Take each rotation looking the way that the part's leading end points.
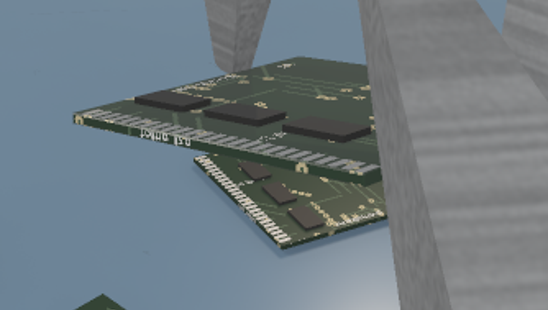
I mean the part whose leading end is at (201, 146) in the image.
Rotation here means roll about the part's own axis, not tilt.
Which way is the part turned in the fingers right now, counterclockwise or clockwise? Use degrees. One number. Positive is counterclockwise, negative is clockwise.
-14
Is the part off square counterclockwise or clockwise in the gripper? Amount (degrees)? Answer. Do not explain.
14° clockwise
